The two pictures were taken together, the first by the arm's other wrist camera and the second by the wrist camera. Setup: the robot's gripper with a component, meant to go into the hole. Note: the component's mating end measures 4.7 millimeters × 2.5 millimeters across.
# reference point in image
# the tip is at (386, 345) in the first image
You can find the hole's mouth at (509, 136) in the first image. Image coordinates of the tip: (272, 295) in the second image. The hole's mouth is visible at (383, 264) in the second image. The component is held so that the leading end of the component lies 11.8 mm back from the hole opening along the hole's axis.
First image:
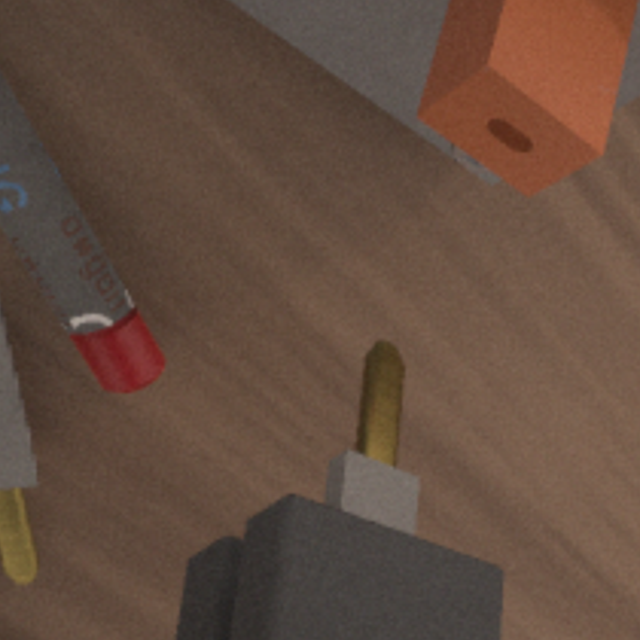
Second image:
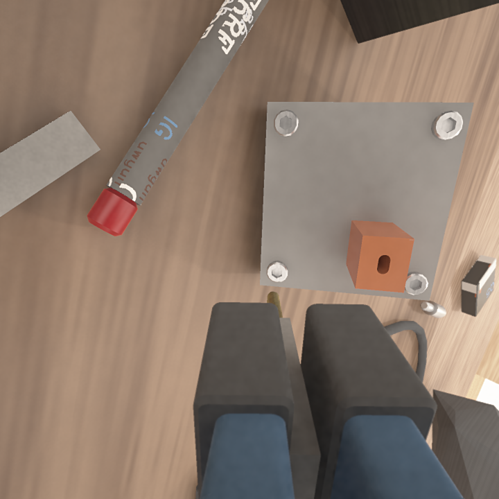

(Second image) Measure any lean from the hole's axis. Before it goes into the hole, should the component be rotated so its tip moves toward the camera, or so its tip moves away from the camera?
It should be rotated so its tip moves away from the camera.

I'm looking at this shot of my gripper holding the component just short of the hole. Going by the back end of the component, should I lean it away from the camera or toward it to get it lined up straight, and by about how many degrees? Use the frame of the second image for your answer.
Toward the camera, 7.1°

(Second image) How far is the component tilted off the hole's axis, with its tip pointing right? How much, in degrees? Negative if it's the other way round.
-8.4

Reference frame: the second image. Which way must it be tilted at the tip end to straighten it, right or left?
right

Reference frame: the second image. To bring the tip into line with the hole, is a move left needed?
No

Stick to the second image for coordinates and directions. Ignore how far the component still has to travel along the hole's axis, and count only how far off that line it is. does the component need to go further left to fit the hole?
no

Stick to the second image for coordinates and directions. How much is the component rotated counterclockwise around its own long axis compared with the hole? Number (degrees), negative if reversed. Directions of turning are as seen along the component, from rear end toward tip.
0.0
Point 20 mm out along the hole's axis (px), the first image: (461, 321)
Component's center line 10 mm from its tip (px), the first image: (379, 425)
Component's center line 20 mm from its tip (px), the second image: (280, 356)
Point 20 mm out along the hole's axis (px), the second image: (409, 300)
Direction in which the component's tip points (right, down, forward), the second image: [0.00, -0.38, 0.93]
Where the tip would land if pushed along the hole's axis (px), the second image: (276, 277)
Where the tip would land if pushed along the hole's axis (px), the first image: (412, 253)

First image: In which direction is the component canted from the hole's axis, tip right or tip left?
Left

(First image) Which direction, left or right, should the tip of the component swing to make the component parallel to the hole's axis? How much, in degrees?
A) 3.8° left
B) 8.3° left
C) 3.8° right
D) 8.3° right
D

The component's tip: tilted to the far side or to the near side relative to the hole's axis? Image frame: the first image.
Far side

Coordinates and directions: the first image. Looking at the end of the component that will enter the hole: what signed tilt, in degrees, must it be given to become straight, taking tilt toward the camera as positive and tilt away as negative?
7.1°
